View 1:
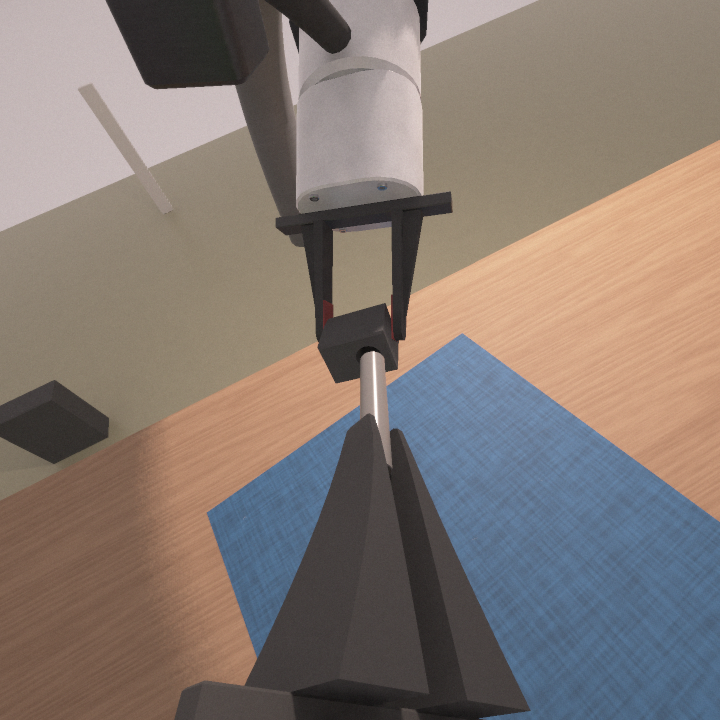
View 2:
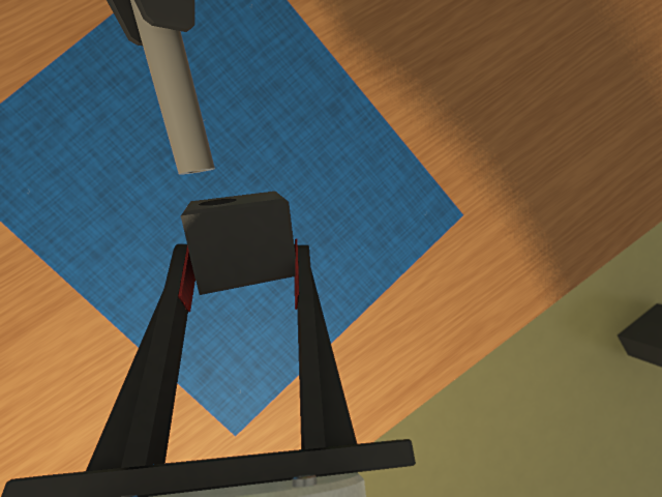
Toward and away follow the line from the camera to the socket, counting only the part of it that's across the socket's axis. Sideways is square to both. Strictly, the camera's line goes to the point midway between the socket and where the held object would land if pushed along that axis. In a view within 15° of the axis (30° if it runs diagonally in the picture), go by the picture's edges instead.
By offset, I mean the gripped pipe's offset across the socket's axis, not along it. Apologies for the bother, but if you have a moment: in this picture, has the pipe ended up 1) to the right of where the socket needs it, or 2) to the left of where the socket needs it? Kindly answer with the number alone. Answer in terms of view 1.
1
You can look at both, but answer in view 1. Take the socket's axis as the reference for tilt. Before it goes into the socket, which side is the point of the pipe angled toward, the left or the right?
It's angled toward the left.
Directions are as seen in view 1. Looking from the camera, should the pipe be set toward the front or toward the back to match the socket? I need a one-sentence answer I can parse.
It should be set toward the back.
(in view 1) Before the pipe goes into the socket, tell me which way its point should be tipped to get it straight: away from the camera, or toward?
Away
